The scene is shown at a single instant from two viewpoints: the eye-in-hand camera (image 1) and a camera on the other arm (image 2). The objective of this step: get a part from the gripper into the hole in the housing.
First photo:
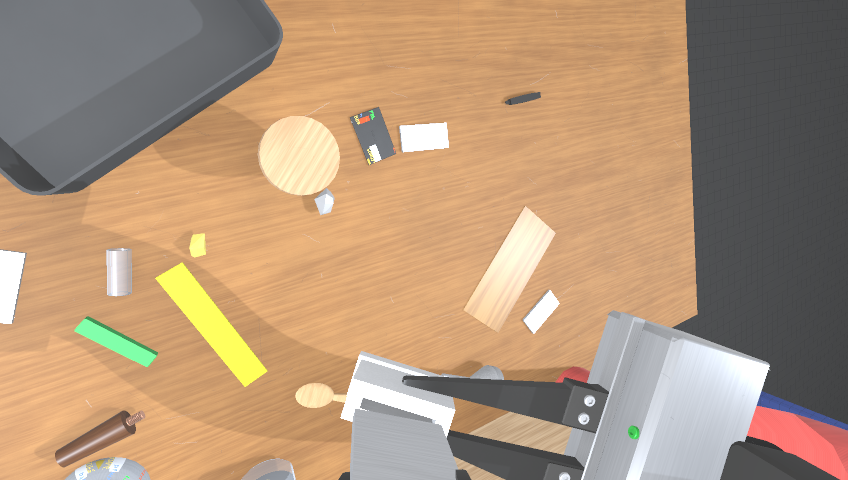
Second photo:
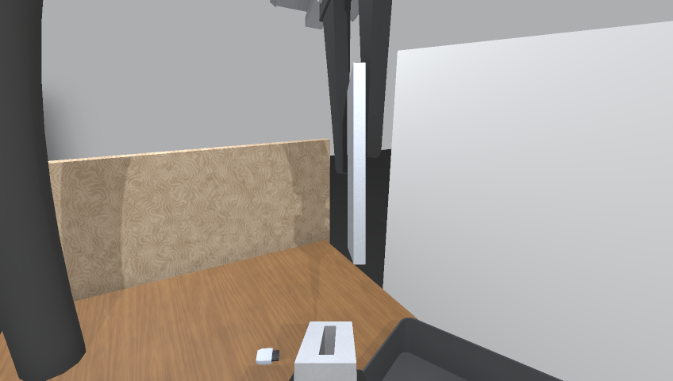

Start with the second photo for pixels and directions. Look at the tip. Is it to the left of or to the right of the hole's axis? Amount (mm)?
right, 9 mm
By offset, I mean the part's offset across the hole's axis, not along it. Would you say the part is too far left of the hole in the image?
No
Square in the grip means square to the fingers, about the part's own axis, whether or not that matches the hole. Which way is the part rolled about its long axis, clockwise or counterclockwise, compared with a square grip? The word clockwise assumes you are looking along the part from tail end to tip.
clockwise
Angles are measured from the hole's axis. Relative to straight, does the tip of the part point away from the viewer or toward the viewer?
away
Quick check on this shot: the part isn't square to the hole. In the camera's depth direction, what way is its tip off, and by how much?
Away from the camera, 7.9°
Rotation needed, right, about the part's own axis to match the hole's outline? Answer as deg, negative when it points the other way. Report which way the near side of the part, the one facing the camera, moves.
-2.7
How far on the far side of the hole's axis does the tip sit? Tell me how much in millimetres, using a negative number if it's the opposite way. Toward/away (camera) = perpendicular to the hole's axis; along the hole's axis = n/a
1
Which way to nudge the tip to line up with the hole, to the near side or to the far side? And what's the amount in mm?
near side, 1 mm
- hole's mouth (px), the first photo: (397, 414)
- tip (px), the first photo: (397, 421)
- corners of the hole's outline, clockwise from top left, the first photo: (362, 397), (436, 420), (432, 430), (359, 408)
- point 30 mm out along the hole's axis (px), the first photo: (392, 456)
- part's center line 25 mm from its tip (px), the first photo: (405, 468)
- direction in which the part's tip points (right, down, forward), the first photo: [-0.14, -0.05, 0.99]
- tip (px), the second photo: (355, 255)
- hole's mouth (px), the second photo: (328, 338)
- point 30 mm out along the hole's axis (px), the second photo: (328, 241)
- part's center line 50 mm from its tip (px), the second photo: (355, 101)
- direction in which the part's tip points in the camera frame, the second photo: [0.00, 1.00, 0.01]
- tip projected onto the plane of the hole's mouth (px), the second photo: (356, 336)
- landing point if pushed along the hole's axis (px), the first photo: (401, 390)
